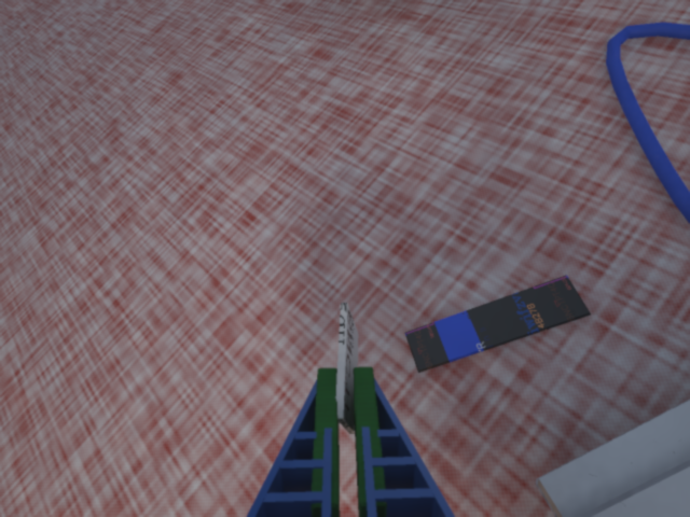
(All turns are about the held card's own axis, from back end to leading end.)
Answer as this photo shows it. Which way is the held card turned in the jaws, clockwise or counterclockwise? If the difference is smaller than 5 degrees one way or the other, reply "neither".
Counterclockwise
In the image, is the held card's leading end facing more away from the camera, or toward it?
Away
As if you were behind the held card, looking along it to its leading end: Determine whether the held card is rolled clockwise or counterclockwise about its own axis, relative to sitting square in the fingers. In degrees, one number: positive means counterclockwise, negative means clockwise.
9
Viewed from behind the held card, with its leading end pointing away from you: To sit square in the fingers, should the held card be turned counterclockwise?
No
